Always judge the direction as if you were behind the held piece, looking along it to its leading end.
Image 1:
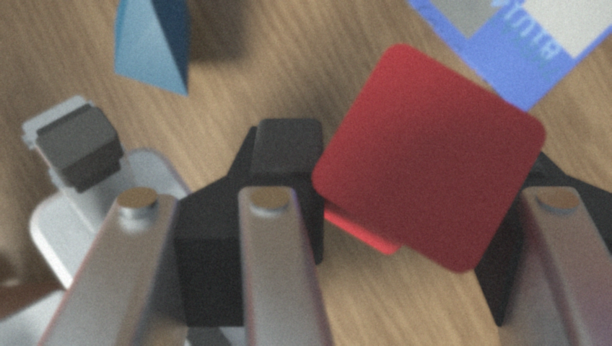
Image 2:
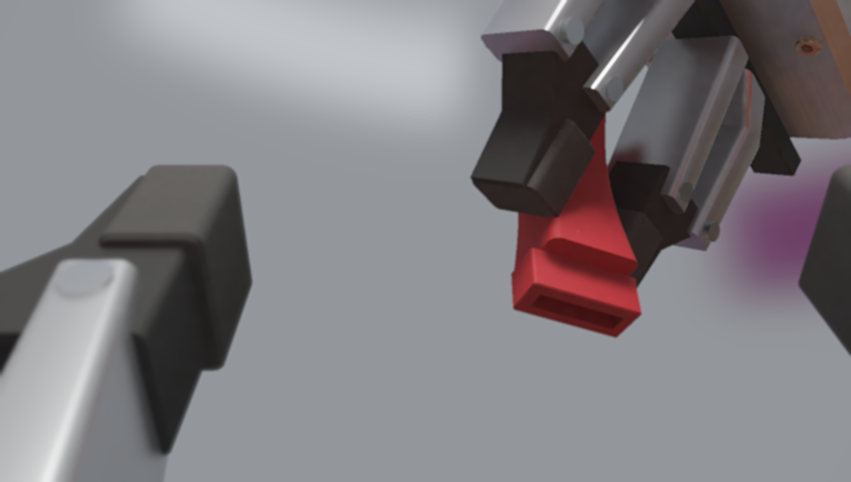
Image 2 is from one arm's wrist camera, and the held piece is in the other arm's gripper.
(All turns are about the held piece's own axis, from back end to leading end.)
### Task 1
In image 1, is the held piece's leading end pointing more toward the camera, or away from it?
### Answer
away

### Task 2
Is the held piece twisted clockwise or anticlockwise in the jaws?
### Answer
clockwise
